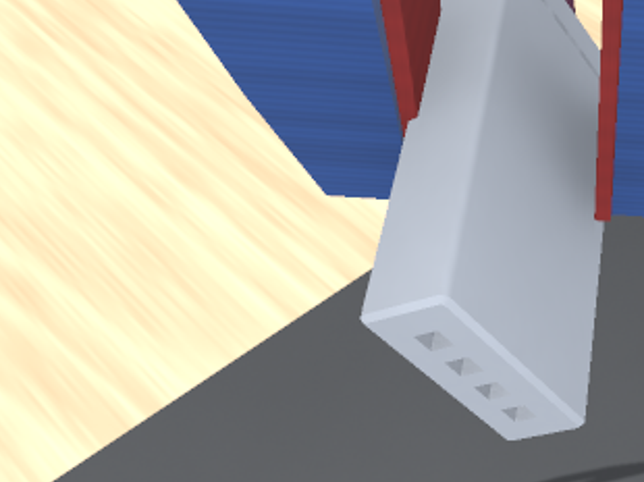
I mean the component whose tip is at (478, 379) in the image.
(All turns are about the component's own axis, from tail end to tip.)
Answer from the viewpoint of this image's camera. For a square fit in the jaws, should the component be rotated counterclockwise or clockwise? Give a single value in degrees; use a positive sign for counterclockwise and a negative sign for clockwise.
-30

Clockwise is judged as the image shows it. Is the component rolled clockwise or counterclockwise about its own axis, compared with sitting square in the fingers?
Counterclockwise

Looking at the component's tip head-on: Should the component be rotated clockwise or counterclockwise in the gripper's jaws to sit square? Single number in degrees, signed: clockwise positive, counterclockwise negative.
30

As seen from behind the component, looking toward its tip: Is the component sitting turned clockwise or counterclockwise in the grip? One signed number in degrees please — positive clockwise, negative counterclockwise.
30
